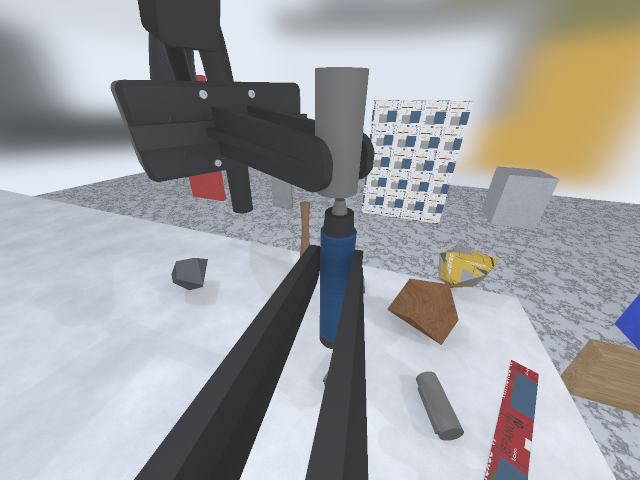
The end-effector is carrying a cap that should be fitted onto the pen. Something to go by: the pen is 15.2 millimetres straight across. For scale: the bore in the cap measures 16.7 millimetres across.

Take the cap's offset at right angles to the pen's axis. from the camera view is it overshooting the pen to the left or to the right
to the left

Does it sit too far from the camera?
Yes.

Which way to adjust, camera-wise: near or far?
Near.
